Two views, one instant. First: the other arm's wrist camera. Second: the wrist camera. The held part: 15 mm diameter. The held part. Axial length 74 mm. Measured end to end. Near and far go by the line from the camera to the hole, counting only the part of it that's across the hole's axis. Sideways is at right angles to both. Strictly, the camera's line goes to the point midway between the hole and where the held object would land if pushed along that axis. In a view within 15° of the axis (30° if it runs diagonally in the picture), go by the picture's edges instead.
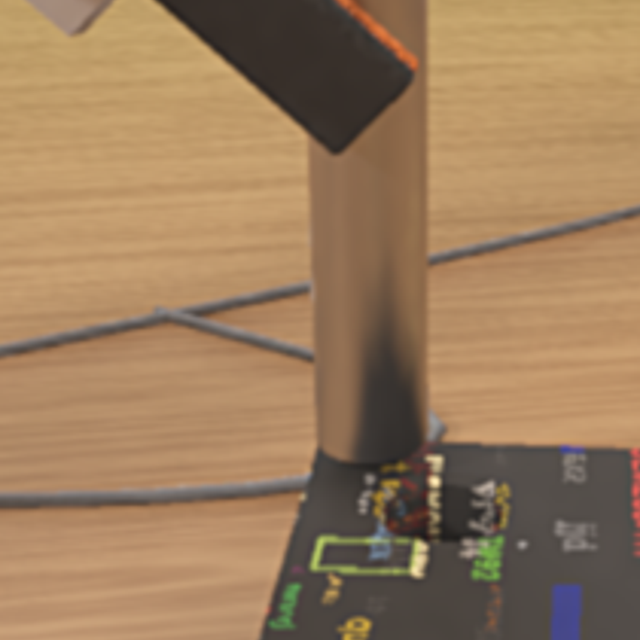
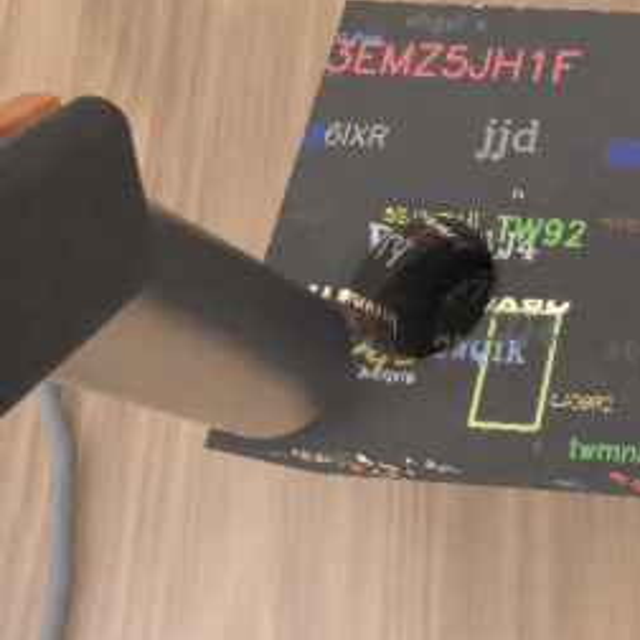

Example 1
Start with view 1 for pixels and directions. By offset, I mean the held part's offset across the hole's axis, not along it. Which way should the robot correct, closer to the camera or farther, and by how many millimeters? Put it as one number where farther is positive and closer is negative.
-11 mm
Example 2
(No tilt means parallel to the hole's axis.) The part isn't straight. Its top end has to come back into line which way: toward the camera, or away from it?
away
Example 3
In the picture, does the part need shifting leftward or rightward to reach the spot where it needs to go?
It needs shifting rightward.
